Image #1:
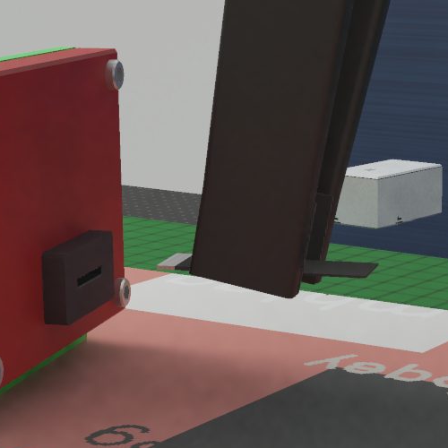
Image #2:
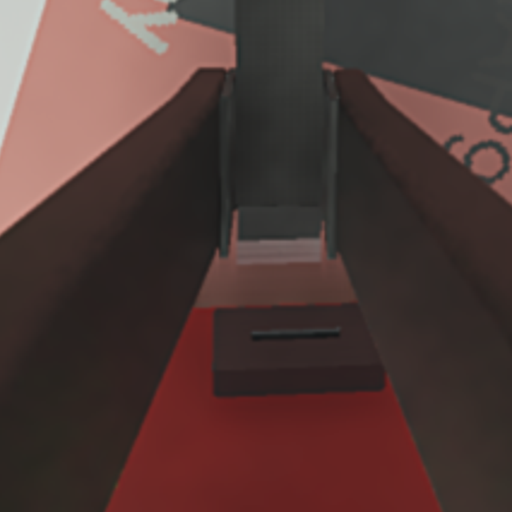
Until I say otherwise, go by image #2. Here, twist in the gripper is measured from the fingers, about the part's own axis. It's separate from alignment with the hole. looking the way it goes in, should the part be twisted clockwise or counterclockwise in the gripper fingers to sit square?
clockwise
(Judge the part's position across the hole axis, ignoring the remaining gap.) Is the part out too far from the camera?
No
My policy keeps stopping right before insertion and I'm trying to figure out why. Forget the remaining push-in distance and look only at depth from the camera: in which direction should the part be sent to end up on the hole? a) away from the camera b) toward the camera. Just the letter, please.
a
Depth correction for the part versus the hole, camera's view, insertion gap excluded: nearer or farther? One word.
farther
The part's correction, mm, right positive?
3.0 mm
